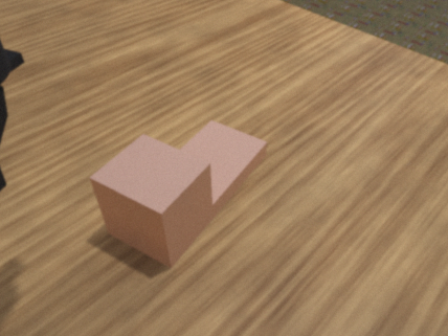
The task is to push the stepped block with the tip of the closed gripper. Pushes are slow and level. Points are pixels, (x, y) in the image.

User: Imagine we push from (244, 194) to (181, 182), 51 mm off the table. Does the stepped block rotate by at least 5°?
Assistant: Yes
